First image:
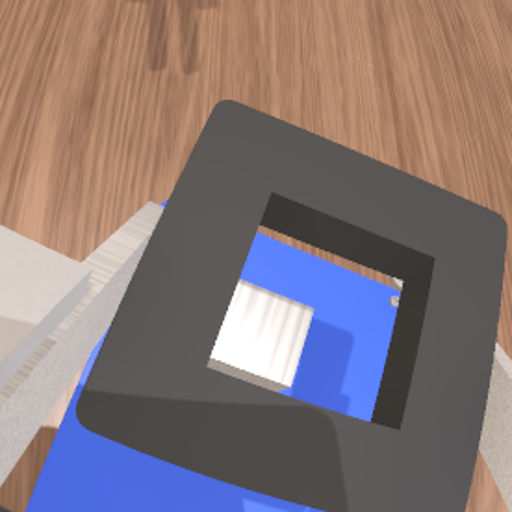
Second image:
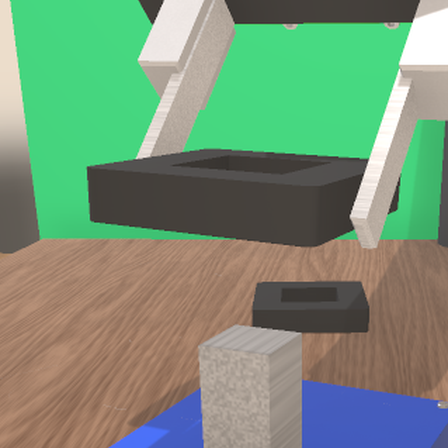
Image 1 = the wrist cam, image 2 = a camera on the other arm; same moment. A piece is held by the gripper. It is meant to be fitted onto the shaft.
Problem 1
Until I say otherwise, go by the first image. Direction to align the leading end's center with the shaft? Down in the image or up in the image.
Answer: Up

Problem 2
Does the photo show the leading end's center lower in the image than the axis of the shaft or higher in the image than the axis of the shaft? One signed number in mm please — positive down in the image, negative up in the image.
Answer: +6.8

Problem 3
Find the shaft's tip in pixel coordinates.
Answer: x=263, y=331

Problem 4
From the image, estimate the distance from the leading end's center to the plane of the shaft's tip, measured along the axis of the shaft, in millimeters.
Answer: 33.8

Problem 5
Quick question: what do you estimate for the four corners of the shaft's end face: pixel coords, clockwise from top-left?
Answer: x=236, y=277, x=314, y=308, x=290, y=386, x=207, y=355

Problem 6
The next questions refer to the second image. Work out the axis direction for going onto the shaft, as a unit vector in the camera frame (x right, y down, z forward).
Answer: [0.03, 0.93, 0.38]

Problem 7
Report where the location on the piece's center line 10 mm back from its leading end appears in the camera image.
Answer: x=252, y=177

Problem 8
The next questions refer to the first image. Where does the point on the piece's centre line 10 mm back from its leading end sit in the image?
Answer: x=327, y=314

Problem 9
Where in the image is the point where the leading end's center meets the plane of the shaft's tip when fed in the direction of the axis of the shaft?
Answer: x=262, y=358

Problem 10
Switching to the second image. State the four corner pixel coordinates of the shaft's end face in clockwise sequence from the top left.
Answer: x=198, y=345, x=235, y=324, x=301, y=332, x=268, y=355

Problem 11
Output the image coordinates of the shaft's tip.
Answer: x=250, y=339

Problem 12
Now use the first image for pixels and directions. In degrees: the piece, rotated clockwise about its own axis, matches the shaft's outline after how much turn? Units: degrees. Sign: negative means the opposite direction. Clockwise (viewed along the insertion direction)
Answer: 0

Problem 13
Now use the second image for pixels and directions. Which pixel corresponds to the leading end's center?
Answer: x=252, y=215

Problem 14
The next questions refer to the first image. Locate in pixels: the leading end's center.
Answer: x=309, y=327

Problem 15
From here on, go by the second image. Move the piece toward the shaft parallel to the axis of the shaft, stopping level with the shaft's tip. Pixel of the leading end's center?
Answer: x=255, y=332

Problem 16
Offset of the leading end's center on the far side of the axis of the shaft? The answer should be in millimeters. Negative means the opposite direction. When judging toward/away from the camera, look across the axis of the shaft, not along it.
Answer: +6.7
